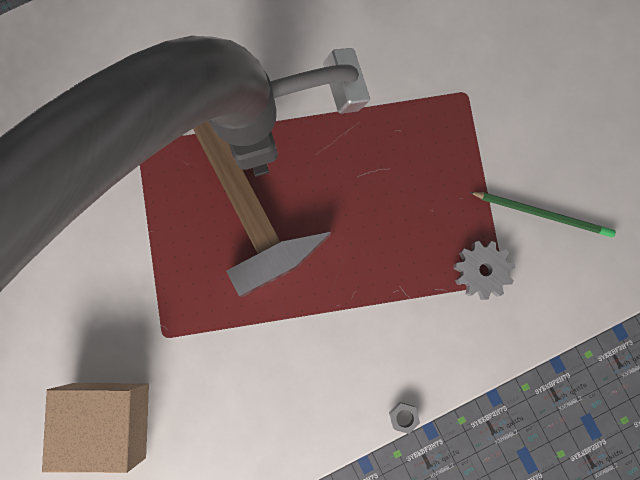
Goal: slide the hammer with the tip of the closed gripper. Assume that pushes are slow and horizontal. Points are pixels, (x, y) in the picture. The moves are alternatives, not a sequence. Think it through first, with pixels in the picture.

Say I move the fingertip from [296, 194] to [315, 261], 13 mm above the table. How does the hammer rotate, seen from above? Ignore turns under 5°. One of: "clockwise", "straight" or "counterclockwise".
Center of mass: [269, 255]
Looking along the push, its line passes 42 mm left of the center of mass.
Pushing on the left turns it clockwise.
Answer: clockwise

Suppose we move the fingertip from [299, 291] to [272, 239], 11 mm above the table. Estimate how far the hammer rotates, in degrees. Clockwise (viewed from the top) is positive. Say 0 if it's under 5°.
Center of mass: [269, 255]
Looking along the push, its line passes 10 mm right of the center of mass.
Pushing on the right turns it counterclockwise.
Answer: -24

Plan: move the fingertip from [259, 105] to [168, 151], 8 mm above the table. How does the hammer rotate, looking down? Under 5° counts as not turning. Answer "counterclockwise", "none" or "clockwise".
Center of mass: [269, 255]
Looking along the push, its line passes 143 mm right of the center of mass.
Pushing on the right turns it counterclockwise.
Answer: counterclockwise

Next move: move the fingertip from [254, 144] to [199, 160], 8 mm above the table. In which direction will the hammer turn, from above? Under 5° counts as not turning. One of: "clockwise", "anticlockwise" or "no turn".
Center of mass: [269, 255]
Looking along the push, its line passes 115 mm right of the center of mass.
Pushing on the right turns it counterclockwise.
Answer: anticlockwise

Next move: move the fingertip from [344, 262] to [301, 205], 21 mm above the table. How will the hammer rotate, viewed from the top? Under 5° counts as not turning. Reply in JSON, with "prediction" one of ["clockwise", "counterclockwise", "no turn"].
Center of mass: [269, 255]
Looking along the push, its line passes 54 mm right of the center of mass.
Pushing on the right turns it counterclockwise.
Answer: {"prediction": "counterclockwise"}

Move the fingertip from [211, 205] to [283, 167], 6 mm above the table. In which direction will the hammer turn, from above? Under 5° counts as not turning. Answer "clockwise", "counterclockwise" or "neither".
Center of mass: [269, 255]
Looking along the push, its line passes 74 mm left of the center of mass.
Pushing on the left turns it clockwise.
Answer: clockwise

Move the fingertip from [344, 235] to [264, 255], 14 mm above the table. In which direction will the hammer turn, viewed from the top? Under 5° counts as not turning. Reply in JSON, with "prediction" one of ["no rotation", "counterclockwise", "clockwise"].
Center of mass: [269, 255]
Looking along the push, its line passes 1 mm right of the center of mass.
The fingertip meets that side 60° from head-on, so it slides along it, and the force ends up right of the center of mass.
That turns it counterclockwise.
Answer: {"prediction": "counterclockwise"}
